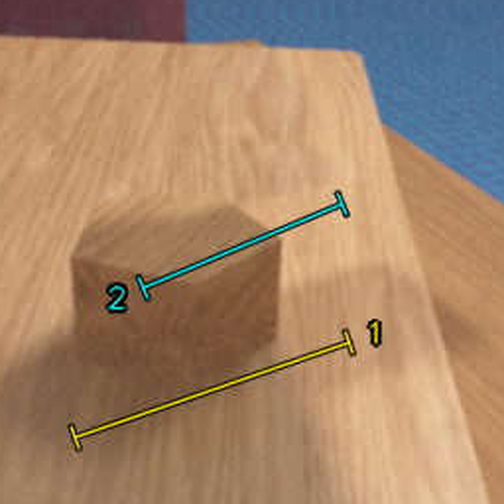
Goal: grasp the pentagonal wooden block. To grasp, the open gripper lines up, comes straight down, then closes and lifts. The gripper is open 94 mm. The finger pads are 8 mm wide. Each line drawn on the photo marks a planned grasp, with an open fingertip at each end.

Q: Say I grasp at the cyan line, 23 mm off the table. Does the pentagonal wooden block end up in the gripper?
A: No
